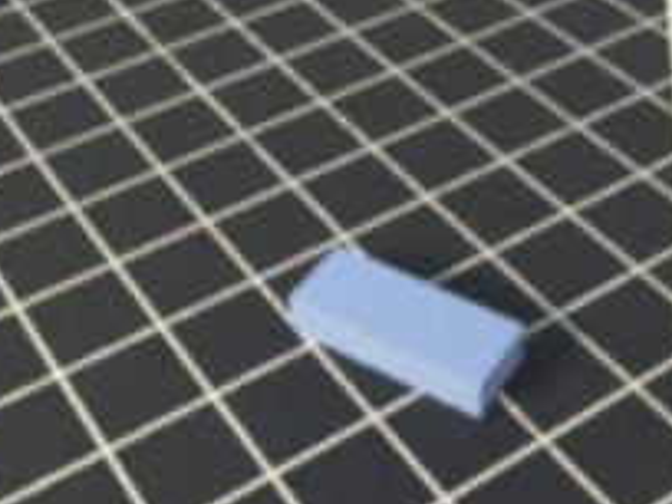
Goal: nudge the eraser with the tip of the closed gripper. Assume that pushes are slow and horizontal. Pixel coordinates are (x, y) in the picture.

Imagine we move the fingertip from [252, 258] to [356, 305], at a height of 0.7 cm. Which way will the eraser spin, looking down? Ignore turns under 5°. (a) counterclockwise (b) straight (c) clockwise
b

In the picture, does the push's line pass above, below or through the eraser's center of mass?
Through it
